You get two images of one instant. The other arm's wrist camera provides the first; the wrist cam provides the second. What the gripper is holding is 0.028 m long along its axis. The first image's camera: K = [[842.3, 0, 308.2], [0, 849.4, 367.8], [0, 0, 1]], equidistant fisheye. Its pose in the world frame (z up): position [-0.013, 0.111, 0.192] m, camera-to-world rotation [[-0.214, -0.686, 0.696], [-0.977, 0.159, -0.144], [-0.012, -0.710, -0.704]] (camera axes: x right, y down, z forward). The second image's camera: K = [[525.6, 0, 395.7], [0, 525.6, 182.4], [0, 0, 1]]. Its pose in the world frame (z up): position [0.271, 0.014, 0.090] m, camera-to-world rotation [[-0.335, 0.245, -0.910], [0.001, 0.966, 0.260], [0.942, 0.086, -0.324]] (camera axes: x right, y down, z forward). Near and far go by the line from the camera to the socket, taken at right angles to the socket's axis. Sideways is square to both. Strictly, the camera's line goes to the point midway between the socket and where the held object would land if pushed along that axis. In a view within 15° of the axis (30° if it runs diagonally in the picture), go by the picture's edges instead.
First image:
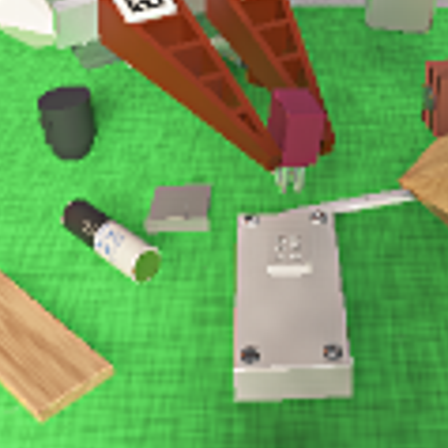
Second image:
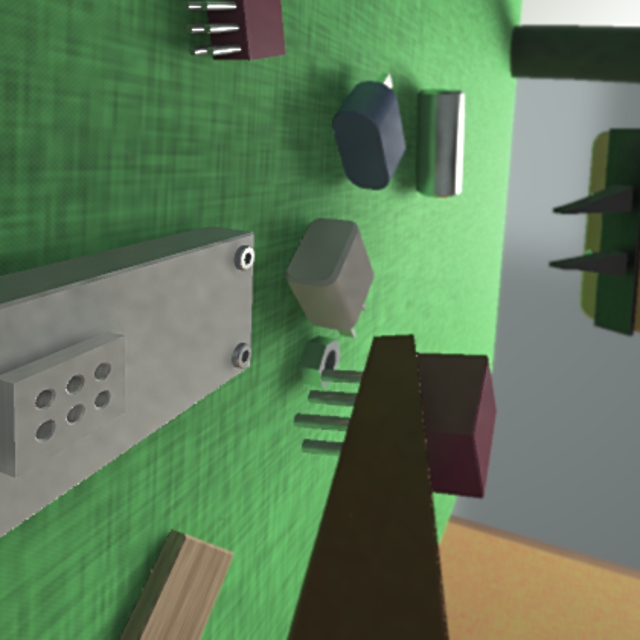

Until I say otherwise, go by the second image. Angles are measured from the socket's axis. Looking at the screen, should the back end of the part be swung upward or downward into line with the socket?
downward
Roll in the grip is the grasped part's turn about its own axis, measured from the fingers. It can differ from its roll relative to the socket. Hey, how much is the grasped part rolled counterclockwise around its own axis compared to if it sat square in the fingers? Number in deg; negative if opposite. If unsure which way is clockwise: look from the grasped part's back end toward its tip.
-12
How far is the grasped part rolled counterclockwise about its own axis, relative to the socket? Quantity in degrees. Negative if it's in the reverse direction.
16
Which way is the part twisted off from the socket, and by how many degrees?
Counterclockwise, 16°
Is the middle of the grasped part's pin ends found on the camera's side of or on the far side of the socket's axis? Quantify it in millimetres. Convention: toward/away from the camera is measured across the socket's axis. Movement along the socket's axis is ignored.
11 mm to the far side
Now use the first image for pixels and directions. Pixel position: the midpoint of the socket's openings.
[288, 248]
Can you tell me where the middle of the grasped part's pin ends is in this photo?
[285, 181]
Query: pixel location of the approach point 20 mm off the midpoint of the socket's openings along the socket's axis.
[286, 200]
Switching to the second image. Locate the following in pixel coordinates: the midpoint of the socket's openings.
[75, 399]
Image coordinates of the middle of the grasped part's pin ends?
[314, 408]
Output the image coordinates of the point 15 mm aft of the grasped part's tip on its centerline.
[400, 415]
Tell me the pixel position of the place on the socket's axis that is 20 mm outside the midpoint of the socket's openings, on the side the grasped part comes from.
[175, 429]
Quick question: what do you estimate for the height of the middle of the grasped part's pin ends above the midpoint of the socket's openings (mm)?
36
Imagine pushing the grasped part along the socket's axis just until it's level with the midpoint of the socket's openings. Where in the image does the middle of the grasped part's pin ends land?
[143, 365]
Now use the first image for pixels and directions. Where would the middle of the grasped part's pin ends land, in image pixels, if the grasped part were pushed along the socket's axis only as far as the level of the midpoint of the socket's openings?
[288, 273]
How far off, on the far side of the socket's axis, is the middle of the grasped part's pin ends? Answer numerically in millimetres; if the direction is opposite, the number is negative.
-14
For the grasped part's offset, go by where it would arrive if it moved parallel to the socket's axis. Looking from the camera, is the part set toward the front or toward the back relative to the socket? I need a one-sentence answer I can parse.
It is set toward the front.
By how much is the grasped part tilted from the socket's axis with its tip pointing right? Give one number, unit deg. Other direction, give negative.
-9
